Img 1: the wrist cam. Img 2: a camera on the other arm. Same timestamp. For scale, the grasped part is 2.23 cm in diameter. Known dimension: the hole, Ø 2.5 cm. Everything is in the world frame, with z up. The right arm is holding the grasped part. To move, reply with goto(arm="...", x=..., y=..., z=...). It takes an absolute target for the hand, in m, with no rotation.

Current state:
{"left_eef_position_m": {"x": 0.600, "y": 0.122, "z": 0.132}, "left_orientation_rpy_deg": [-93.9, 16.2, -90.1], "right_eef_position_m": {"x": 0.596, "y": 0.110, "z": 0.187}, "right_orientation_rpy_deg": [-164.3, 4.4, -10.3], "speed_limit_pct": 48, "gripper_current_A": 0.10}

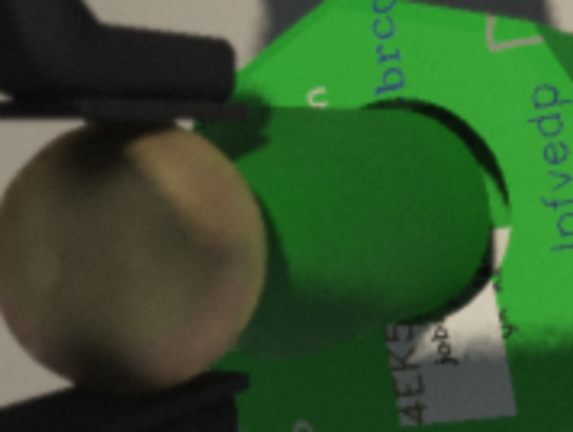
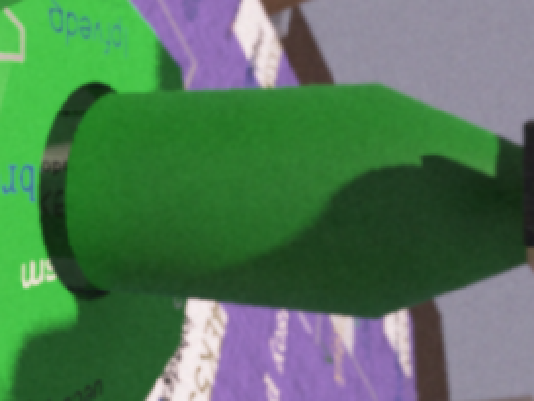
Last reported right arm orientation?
[-164.3, 4.4, -10.3]
